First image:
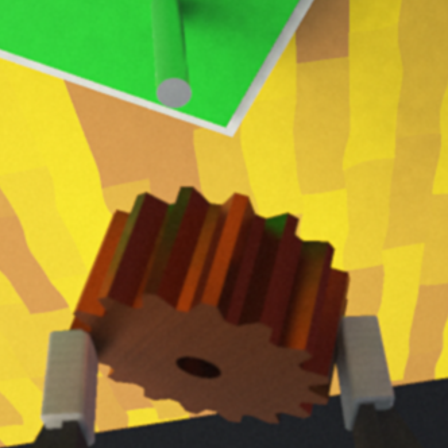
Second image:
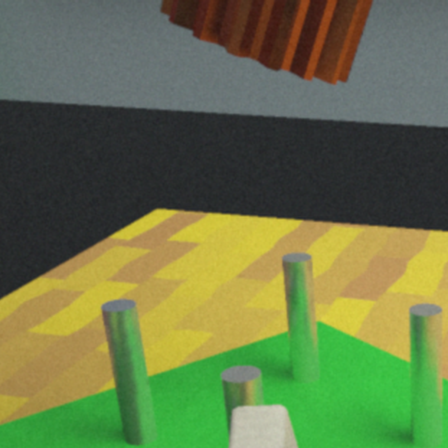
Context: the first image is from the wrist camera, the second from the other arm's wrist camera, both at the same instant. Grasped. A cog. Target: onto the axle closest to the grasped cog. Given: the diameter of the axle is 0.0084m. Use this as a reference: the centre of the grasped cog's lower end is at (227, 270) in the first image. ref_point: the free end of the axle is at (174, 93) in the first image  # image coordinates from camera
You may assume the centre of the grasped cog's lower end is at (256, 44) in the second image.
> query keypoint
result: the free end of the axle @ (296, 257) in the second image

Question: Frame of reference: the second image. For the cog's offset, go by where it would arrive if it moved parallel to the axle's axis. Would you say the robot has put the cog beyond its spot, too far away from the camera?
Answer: Yes

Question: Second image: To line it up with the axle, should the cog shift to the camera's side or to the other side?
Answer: the camera's side

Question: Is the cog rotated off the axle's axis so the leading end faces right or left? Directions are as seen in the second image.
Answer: left

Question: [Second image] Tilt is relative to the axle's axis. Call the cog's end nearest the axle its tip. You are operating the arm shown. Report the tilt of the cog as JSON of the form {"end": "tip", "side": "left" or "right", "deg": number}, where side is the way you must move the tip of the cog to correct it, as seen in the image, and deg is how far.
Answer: {"end": "tip", "side": "right", "deg": 20.8}
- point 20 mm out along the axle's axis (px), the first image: (179, 148)
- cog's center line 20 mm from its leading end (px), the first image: (201, 358)
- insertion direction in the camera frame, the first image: [-0.12, -0.81, 0.57]
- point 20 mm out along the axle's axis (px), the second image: (291, 187)
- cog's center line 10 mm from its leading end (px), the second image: (267, 6)
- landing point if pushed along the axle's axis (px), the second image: (274, 253)
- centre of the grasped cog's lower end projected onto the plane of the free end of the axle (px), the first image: (203, 93)
